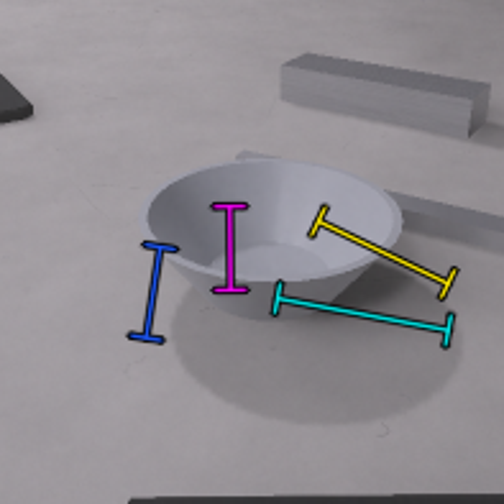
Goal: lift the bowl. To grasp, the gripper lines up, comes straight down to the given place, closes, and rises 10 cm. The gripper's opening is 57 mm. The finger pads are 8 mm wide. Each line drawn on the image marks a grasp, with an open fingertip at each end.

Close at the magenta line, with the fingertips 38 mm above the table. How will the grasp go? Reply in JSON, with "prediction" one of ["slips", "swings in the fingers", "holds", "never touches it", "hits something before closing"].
{"prediction": "never touches it"}
